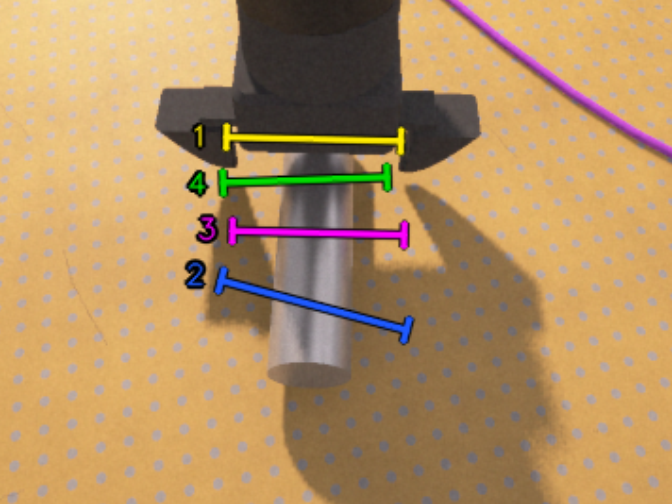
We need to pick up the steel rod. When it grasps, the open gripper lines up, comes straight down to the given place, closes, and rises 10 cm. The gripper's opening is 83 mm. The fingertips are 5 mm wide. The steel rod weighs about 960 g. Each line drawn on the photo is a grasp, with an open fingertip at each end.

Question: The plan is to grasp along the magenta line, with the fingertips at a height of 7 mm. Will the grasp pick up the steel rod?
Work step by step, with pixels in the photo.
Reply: Open fingertips: (232, 230) and (404, 234)
Way in: clear.
The fingers overlap it by 28 mm from their tips.
Width at the pads: 35 mm
Once gripped, the pads press on it head-on.
Weight: about 960 g
Center of mass: (315, 235), 6 mm horizontally from the middle of where it's gripped
The pads can hold that.
Answer: Yes
